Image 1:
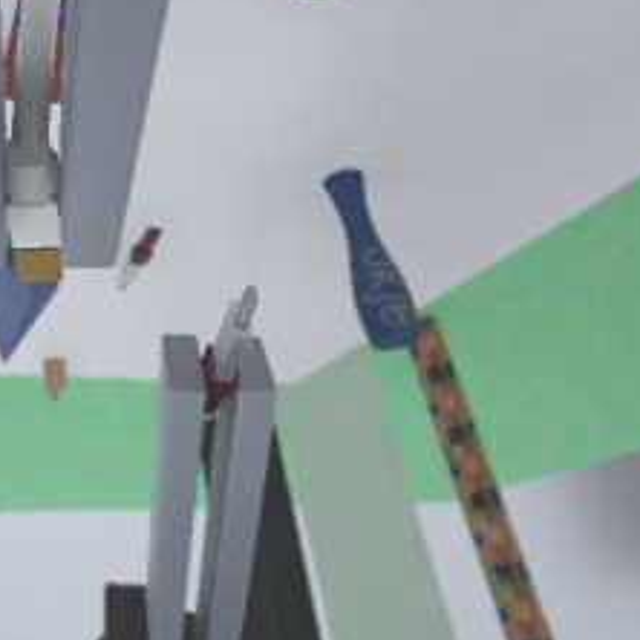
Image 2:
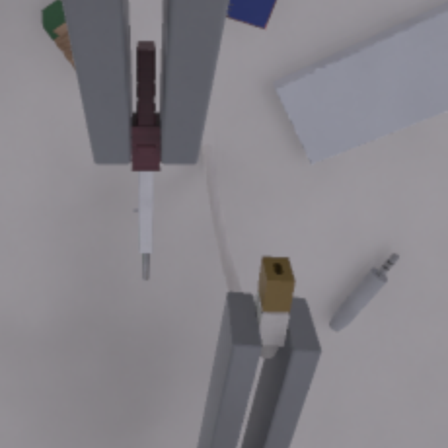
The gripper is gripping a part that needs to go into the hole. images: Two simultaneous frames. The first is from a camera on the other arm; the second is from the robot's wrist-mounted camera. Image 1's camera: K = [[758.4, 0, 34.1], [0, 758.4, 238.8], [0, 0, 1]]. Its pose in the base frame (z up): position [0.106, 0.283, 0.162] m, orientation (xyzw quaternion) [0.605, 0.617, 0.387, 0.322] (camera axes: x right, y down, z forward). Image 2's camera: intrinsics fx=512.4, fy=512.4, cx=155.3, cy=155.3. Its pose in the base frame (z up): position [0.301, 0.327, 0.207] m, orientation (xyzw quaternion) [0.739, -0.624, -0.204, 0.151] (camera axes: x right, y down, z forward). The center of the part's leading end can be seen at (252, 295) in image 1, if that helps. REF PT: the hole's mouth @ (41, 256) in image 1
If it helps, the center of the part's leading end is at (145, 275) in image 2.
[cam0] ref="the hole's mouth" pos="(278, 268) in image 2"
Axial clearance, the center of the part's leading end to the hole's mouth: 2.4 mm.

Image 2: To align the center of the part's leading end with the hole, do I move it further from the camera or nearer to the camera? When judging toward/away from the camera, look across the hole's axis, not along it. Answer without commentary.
further

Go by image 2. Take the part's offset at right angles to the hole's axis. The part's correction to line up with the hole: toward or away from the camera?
Away
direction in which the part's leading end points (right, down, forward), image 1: [-0.07, -0.49, -0.87]
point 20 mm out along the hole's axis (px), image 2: (288, 203)

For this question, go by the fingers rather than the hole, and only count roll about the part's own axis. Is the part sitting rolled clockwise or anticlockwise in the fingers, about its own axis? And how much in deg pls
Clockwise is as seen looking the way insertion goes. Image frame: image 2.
Unclear from this view: somewhere between 15 degrees clockwise and 17 degrees anticlockwise. I'd look again from closer, or from another side.
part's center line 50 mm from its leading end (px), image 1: (210, 391)
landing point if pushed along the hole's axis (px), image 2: (145, 282)

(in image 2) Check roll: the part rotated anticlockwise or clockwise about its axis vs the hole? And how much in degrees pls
Unclear from this view: probably between 12 degrees clockwise and 20 degrees anticlockwise. A closer look or another angle would help.
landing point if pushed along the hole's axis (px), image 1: (254, 288)

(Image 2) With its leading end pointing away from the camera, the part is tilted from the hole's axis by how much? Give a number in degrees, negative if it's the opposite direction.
0
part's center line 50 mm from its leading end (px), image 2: (146, 81)
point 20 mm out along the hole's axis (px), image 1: (47, 305)

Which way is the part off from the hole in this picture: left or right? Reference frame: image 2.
left

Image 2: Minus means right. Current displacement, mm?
32.7 mm
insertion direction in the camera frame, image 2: [-0.01, 0.88, 0.48]
